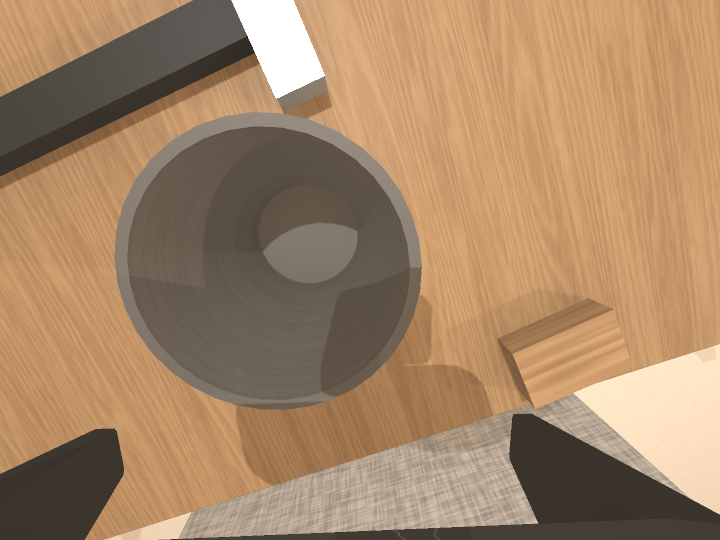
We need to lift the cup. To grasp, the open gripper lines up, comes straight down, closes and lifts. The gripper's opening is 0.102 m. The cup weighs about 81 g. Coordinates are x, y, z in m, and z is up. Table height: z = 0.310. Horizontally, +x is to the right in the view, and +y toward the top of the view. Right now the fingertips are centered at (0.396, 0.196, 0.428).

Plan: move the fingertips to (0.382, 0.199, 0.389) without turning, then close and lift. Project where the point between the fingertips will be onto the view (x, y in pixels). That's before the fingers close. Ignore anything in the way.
(287, 363)

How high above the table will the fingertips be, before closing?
0.079 m

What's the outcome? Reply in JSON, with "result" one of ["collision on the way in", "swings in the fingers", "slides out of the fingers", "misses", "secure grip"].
{"result": "slides out of the fingers"}
